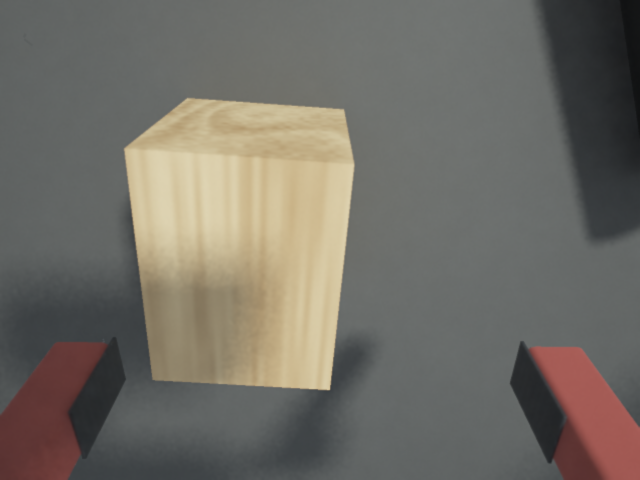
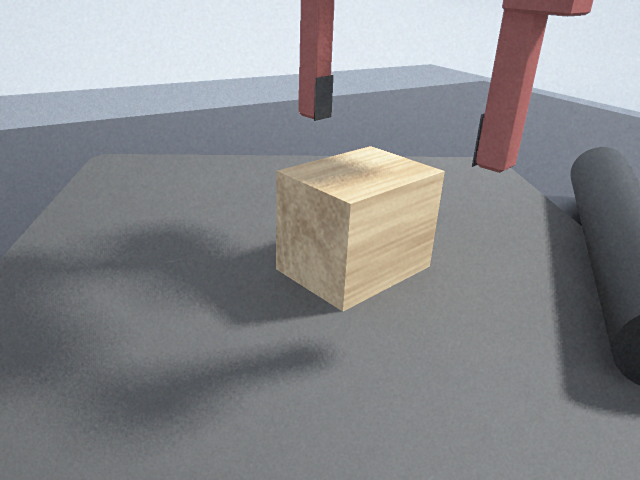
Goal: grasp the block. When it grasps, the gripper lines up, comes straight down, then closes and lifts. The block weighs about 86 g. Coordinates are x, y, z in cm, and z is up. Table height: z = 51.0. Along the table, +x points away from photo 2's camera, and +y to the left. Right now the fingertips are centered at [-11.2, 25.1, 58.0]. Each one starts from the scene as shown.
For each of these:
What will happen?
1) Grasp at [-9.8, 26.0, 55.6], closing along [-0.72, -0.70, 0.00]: It's held firmly, and lifts cleanly.
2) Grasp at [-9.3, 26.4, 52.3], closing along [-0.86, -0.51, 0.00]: It's held firmly, and lifts cleanly.
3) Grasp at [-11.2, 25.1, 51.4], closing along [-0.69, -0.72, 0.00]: A finger hits the block on the way in.
